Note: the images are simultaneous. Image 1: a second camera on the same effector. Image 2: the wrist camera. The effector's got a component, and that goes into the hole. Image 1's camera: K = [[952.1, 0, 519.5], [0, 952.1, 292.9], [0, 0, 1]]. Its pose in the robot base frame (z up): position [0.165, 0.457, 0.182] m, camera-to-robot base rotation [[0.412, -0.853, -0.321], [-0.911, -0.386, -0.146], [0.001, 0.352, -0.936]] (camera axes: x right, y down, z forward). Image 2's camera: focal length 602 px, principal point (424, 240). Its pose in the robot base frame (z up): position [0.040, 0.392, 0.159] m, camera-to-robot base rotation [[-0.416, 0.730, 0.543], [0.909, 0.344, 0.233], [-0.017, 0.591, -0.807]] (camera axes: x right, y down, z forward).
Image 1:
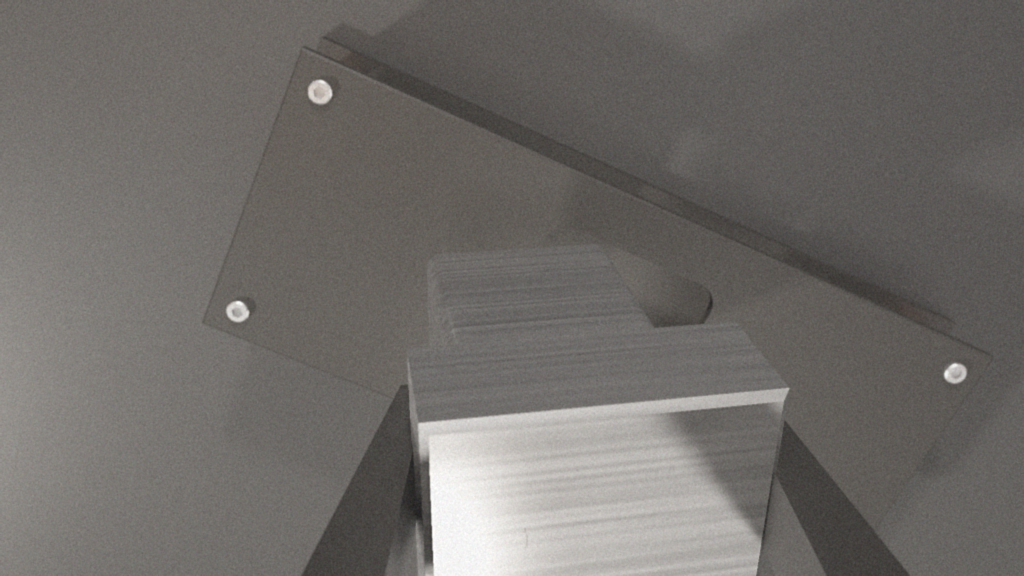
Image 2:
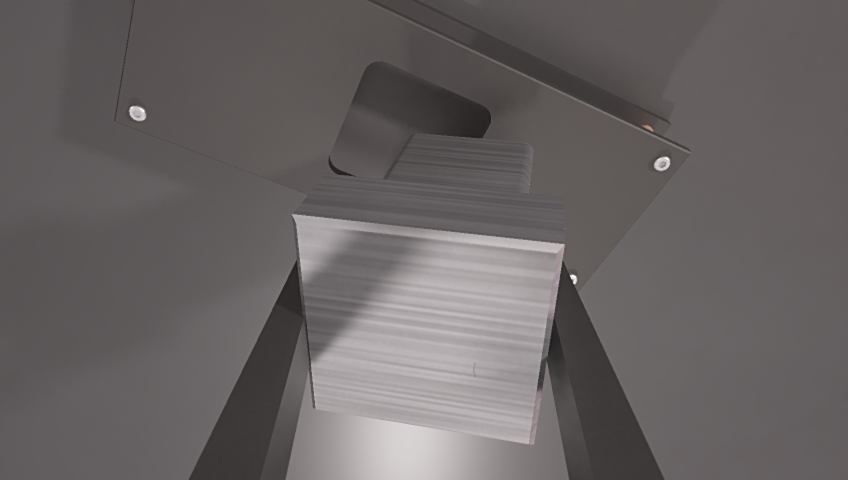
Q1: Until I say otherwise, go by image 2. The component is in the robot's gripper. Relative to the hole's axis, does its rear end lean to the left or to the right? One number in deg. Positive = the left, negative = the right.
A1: 10
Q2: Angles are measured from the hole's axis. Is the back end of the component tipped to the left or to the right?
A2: left
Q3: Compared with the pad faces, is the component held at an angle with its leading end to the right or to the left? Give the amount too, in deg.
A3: right, 10 degrees
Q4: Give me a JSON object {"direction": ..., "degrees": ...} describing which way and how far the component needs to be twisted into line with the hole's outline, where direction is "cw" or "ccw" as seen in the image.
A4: {"direction": "cw", "degrees": 24}
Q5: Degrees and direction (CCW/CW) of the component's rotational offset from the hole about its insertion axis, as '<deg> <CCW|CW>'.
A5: 24 CCW
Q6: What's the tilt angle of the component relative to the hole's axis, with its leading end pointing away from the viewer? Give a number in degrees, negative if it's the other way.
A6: 6
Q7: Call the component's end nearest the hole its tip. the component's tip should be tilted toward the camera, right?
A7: yes
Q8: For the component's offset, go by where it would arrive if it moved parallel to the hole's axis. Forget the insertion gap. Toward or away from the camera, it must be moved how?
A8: Toward the camera
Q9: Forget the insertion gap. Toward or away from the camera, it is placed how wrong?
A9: Too far away from the camera
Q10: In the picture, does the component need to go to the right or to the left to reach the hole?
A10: It needs to go to the left.
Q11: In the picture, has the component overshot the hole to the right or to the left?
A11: It has overshot to the right.
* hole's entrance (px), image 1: (597, 335)
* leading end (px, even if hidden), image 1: (516, 326)
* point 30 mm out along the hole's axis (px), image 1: (612, 411)
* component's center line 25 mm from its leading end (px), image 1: (546, 407)
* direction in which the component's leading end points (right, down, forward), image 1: [-0.18, -0.44, 0.88]
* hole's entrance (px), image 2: (407, 141)
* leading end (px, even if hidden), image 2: (467, 193)
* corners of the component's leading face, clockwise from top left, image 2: (411, 134), (531, 144), (519, 249), (411, 237)
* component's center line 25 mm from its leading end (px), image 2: (451, 244)
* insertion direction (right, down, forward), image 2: [0.02, -0.59, 0.81]
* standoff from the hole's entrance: 13.3 mm
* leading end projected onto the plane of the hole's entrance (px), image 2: (465, 167)
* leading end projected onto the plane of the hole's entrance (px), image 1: (516, 299)
